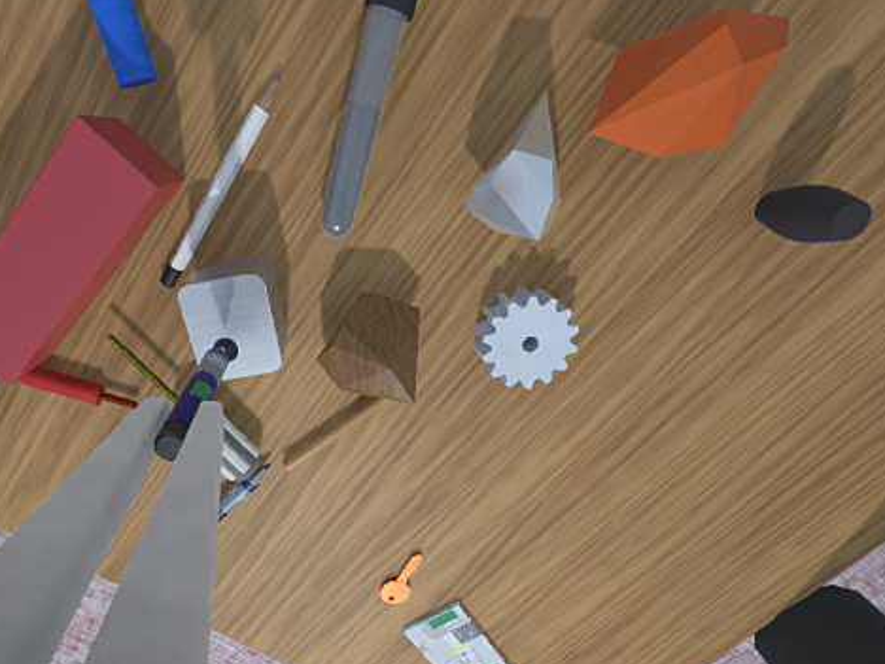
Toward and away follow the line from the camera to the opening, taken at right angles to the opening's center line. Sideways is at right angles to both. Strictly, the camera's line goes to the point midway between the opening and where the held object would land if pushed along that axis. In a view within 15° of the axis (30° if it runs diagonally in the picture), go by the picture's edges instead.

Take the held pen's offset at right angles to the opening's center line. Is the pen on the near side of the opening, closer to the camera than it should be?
Yes
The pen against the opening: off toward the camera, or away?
toward the camera
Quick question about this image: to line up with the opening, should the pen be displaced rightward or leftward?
It should be displaced rightward.
